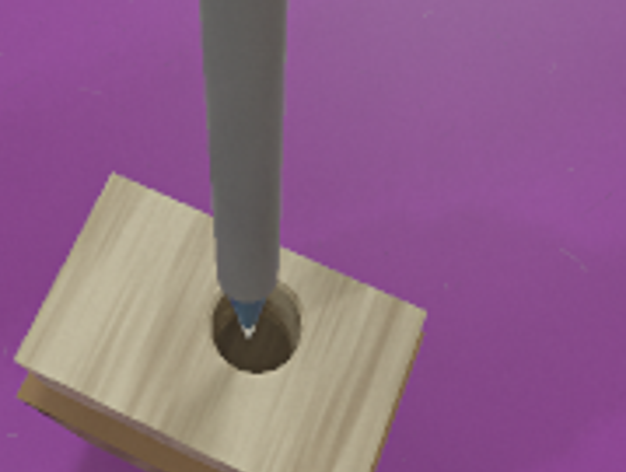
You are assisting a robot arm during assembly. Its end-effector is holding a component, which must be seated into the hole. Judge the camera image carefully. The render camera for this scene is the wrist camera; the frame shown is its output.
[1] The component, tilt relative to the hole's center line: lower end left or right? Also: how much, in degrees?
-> 1.4° right

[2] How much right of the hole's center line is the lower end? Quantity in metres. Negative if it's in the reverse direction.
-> -0.0014

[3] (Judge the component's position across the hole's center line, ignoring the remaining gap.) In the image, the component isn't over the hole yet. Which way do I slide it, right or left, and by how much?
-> Right, 1.4 mm

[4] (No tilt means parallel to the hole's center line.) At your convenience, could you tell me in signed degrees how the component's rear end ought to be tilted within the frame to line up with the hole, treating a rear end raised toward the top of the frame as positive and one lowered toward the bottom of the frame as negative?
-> -14.9°

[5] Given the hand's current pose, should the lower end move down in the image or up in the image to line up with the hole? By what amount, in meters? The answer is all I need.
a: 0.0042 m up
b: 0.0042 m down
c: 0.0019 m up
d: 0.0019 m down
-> c

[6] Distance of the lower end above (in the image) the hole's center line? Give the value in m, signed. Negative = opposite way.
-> -0.0019

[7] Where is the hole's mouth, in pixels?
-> [256, 325]

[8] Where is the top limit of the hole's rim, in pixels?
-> [255, 279]

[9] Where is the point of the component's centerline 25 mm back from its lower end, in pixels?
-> [247, 264]

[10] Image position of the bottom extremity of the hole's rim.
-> [257, 373]

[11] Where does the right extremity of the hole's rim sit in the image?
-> [302, 325]

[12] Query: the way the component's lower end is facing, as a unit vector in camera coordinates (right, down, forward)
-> [0.03, 0.65, 0.76]

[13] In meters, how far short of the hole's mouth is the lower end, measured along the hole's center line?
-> Hard to tell from nearly end-on: probably 0.0000 to 0.0150 m. A look from the side would settle it.

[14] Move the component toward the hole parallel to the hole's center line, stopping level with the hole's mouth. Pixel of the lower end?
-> [248, 336]
